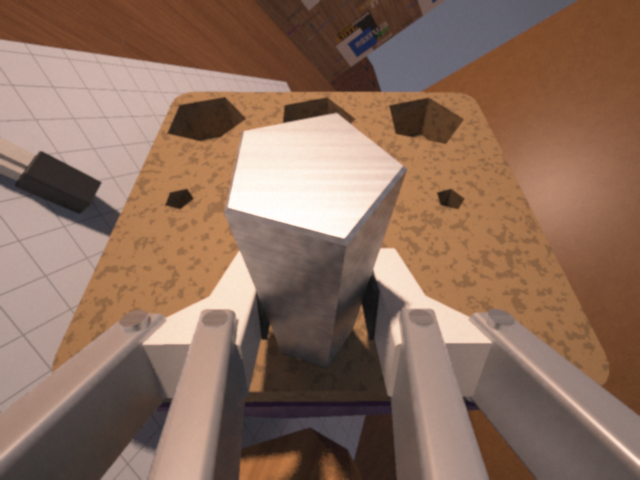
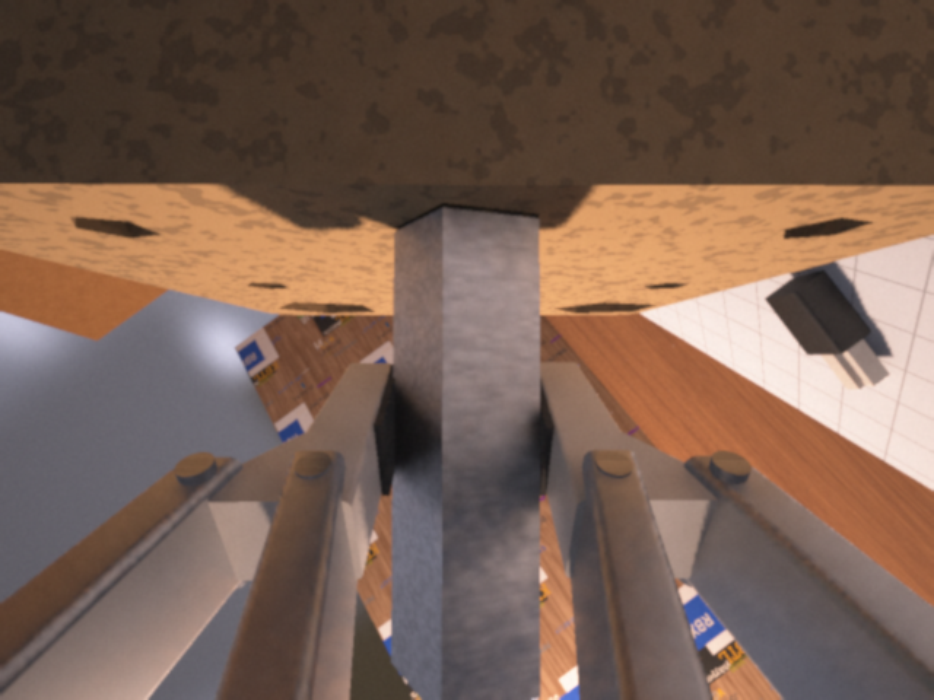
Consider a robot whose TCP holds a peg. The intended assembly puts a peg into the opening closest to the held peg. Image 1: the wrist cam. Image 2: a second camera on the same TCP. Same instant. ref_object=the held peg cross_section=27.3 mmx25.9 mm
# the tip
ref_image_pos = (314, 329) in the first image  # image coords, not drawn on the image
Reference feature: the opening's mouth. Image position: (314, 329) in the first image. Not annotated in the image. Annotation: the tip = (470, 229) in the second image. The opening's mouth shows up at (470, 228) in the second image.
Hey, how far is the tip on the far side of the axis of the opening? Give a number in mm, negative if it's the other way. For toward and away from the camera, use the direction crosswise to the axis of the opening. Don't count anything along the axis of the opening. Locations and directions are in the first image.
0
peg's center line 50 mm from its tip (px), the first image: (313, 265)
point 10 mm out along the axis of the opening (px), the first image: (314, 320)
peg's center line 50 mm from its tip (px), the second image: (469, 497)
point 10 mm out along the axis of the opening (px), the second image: (470, 281)
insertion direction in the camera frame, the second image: [0.00, -1.00, 0.03]
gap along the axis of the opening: 0 mm
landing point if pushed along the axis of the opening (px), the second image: (470, 228)
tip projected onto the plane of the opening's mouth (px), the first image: (314, 329)
